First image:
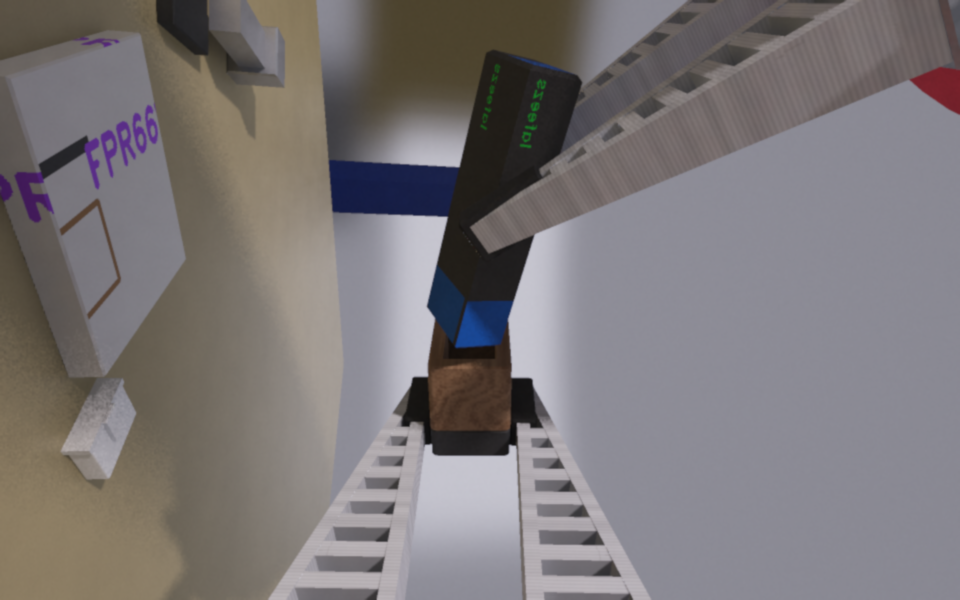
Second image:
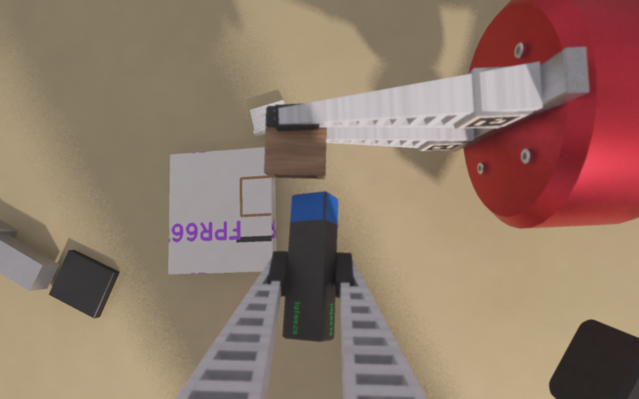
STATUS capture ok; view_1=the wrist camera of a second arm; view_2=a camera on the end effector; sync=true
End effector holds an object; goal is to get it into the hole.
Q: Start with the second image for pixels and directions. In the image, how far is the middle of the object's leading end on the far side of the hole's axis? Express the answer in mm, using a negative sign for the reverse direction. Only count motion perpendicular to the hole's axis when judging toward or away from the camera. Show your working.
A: The second image: tip at (315, 195), hole at (296, 176)
The first image: tip at (461, 328), hole at (470, 338)
Let g be the gap along the axis, d the offset away from the second image's camera, and s the offset to the right in the second image
s ≈ 7.3 mm
In the second image it looks 7.0 mm out along the axis: 1.0 g + 0.09 d = 7.0
In the first image it looks -1.8 mm across the axis (right is positive): -1.0 d - 0.08 s = -1.8
Solving: g = 6.9 mm, d = 1.2 mm
Answer: +1.2
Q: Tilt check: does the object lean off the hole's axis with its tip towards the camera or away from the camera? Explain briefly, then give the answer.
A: If it were straight, the object would be seen about 88° from end-on
It's seen about 73° from end-on
Its tail end leans 88 - 73 = 15° towards the camera, so its tip points away from the camera
Answer: away
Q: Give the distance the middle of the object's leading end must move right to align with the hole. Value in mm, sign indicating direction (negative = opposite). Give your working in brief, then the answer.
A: Tip at (315, 195), hole at (296, 176)
Gap along the axis ≈ 6.9 mm
Pushed straight in, it lands at (315, 177)
Its miss has a component of 19.7 px right
Scale that way ≈ 2.69 px/mm
Offset = 19.7 / 2.69 = 7.3 mm
Answer: -7.3
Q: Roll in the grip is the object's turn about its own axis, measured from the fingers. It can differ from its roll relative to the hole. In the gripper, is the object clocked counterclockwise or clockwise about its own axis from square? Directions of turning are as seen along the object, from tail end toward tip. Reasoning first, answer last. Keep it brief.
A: Across its tip, its midline runs from (300, 197) to (331, 194)
Square in the fingers, that would run from (298, 195) to (332, 196)
So it's rolled about 27° counterclockwise
Answer: counterclockwise
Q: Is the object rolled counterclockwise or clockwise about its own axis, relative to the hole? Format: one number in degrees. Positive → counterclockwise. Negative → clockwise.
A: +27
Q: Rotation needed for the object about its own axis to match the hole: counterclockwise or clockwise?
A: clockwise
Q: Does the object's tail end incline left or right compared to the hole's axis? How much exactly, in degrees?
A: left, 2°
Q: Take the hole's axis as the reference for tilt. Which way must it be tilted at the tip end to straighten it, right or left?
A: left
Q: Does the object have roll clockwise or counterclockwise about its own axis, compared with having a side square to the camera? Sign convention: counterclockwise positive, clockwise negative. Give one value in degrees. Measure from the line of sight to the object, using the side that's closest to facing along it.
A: +29
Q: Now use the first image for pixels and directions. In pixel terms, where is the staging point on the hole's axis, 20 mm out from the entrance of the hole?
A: (469, 253)
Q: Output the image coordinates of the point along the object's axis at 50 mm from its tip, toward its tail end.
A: (533, 65)
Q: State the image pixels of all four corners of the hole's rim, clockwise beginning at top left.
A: (447, 320), (495, 320), (496, 358), (442, 358)
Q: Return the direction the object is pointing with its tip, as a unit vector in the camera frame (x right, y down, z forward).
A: [-0.24, 0.86, 0.44]
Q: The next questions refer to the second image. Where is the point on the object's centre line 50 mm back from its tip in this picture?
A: (308, 338)
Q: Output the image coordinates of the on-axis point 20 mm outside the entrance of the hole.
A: (294, 230)
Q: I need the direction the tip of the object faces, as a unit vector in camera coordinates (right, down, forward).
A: [0.04, -0.96, 0.28]
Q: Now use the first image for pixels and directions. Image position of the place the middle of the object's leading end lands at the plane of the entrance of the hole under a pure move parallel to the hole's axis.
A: (462, 357)
